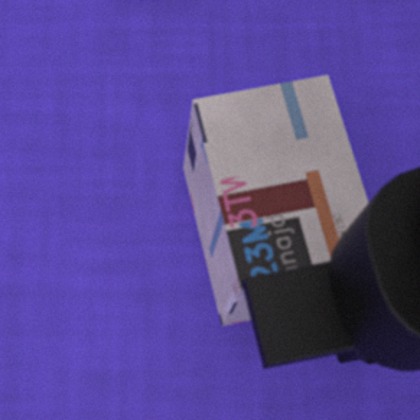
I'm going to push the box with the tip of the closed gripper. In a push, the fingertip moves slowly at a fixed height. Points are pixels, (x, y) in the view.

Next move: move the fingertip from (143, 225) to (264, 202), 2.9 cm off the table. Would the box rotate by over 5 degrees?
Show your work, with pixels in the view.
In the view, it goes mostly right.
The center of mass is at (271, 208). Projected to the push's height, it's at (275, 199).
The push's line passes through the center of mass.
Pushing right, through the center of mass, slides it with almost no turn.
Answer: No.
